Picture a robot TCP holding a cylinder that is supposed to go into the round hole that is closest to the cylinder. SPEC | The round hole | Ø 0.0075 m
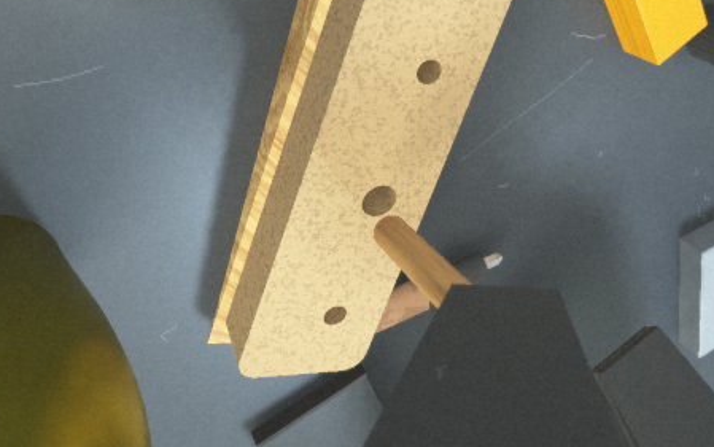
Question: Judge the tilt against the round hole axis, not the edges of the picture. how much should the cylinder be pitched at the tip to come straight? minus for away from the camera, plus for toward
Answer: +11°

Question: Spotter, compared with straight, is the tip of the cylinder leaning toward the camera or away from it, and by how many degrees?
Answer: Away from the camera, 11°

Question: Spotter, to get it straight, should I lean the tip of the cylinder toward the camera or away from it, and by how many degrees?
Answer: Toward the camera, 11°

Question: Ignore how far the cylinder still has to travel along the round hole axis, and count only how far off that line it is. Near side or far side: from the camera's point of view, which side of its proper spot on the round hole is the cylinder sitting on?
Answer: Near side

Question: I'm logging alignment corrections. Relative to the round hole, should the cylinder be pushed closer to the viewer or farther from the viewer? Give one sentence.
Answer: It should be pushed farther from the viewer.

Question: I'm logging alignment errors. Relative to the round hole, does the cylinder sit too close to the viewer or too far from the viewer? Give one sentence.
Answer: It sits too close to the viewer.

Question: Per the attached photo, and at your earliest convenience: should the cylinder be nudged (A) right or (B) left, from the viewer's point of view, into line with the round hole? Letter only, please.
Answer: A

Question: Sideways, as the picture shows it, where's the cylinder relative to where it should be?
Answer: Too far left

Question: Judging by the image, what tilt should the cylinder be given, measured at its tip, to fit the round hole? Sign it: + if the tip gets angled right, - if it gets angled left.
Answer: 7°
